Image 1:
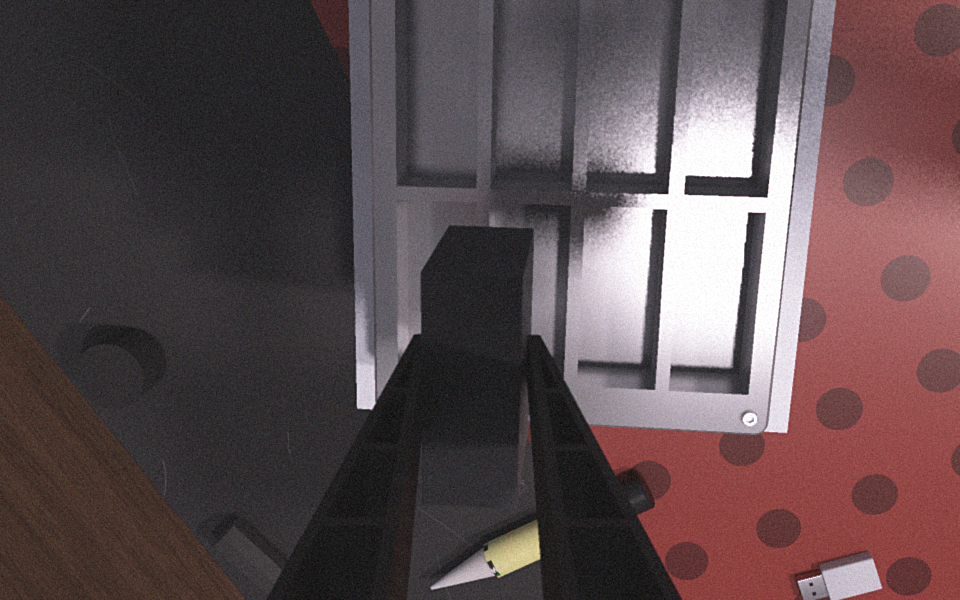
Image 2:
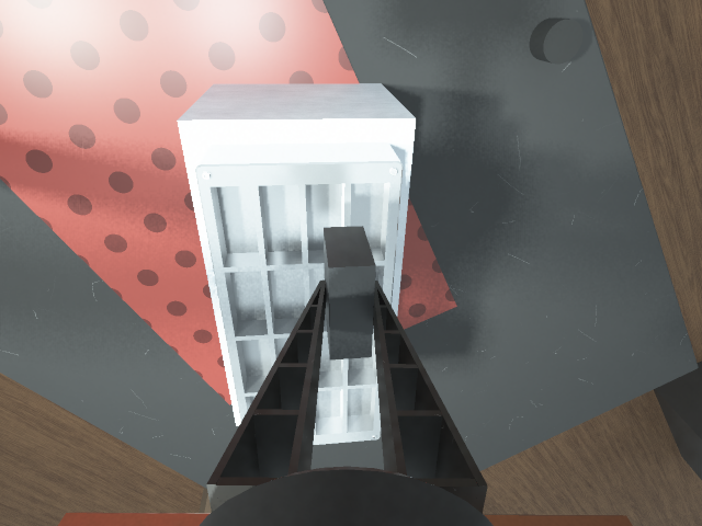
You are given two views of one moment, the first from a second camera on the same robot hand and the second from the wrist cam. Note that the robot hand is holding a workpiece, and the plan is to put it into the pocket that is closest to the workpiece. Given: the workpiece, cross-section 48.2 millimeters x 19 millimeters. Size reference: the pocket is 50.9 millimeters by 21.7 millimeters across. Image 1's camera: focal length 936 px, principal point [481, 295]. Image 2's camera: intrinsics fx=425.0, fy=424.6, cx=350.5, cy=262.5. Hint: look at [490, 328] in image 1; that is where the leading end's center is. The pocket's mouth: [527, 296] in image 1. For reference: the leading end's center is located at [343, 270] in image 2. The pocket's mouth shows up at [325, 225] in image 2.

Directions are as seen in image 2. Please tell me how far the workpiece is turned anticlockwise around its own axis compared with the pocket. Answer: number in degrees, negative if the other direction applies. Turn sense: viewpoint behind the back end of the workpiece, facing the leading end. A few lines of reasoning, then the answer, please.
Across its leading end, its midline runs from [324, 271] to [361, 269]
Matched to the pocket, that would run from [324, 271] to [361, 269]
So it's rolled about 0°
Final answer: 0
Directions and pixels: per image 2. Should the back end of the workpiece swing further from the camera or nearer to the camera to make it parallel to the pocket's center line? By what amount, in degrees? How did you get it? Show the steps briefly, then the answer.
If it were straight, the workpiece would be seen about 33° from end-on
It's seen about 31° from end-on
Its back end leans 33 - 31 = 2° nearer to the camera, so its leading end points further from the camera
Final answer: Further, 2°
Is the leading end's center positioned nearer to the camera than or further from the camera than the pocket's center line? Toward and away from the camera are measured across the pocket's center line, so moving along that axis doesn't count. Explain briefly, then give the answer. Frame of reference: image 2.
Image 2: leading end at [343, 270], pocket at [325, 225]
Image 1: leading end at [490, 328], pocket at [527, 296]
Let g be the gap along the axis, d the offset away from image 2's camera, and s the offset to the right in image 2
s ≈ 5.8 mm
In image 2 it looks 23.1 mm out along the axis: 0.45 g + 0.89 d - 0.02 s = 23.1
In image 1 it looks 9.2 mm out along the axis: 0.27 g - 0.92 d + 0.28 s = 9.2
Solving: g = 42.9 mm, d = 4.4 mm
Final answer: Further
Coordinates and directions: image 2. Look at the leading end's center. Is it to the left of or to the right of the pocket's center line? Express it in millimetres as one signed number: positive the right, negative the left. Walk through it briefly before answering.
Leading end at [343, 270], pocket at [325, 225]
Gap along the axis ≈ 42.6 mm
Pushed straight in, it lands at [336, 231]
Its miss has a component of 9.9 px to the right
Scale that way ≈ 1.72 px/mm
Offset = 9.9 / 1.72 = 5.8 mm
Final answer: +5.8
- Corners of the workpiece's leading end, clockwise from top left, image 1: [449, 225], [534, 228], [528, 426], [448, 422]
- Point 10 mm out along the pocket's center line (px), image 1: [525, 306]
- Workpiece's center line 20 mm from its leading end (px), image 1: [480, 360]
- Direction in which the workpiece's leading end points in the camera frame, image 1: [0.11, -0.30, 0.95]
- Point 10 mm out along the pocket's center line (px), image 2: [326, 233]
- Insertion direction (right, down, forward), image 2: [-0.11, -0.52, 0.85]
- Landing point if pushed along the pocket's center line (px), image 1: [505, 281]
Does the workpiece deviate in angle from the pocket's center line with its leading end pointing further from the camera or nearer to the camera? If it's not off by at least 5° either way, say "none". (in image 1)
none
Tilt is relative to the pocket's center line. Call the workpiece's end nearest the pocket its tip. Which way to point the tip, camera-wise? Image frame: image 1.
Away from the camera.
